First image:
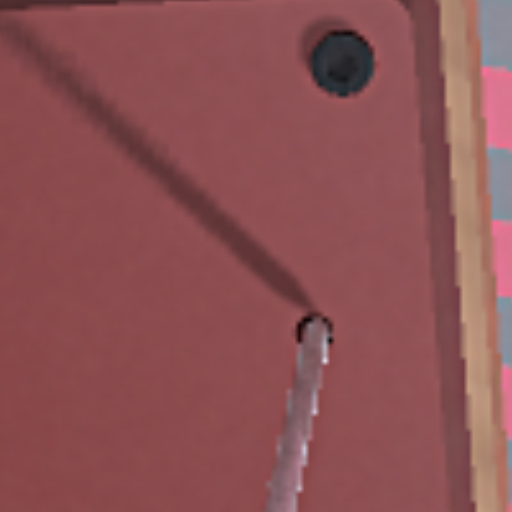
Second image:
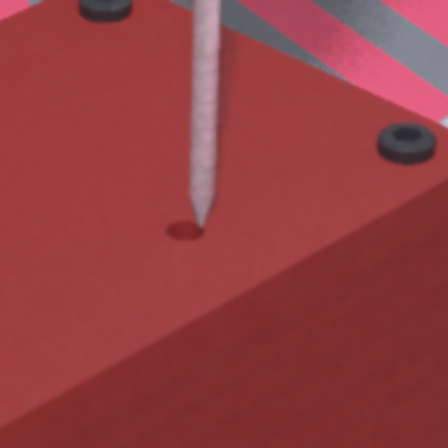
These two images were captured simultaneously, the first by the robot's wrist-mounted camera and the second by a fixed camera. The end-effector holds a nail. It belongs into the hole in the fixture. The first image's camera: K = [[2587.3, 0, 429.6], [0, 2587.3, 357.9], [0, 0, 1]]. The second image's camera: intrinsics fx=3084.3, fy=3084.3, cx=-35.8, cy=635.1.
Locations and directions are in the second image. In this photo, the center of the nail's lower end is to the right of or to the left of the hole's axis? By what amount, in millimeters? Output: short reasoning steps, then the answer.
Leading end at x=201, y=225, hole at x=185, y=230
Gap along the axis ≈ 0.1 mm
Pushed straight in, it lands at x=201, y=227
Its miss has a component of 15.6 px right
Scale that way ≈ 12.28 px/mm
Offset = 15.6 / 12.28 = 1.3 mm
Answer: 1.3 mm right

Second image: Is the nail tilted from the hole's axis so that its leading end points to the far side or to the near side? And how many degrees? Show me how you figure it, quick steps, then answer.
If it were straight, the nail would be seen about 59° from end-on
It's seen about 59° from end-on
Its tail end leans 59 - 59 = 0°
Answer: 0°

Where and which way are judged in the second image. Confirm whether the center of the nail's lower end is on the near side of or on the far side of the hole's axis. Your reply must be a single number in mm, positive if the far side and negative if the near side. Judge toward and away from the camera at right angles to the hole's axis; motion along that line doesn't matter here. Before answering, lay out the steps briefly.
The second image: leading end at x=201, y=225, hole at x=185, y=230
The first image: leading end at x=319, y=318, hole at x=314, y=332
Let g be the gap along the axis, d the offset away from the second image's camera, and s the offset to the right in the second image
s ≈ 1.3 mm
In the second image it looks 0.4 mm out along the axis: 0.85 g + 0.52 d = 0.4
In the first image it looks 0.2 mm across the axis (right is positive): -0.86 d + 0.51 s = 0.2
Solving: g = 0.1 mm, d = 0.5 mm
Answer: 0.5
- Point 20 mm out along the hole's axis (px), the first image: x=291, y=441
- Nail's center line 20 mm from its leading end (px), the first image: x=296, y=425
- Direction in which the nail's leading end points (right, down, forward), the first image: [0.04, -0.41, 0.91]
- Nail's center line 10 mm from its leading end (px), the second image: x=203, y=117
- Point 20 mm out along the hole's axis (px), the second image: x=190, y=8
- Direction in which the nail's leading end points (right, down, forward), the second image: [0.02, 0.78, 0.63]
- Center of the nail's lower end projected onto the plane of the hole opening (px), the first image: x=319, y=317

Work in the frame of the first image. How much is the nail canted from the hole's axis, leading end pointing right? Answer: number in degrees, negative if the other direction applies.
0
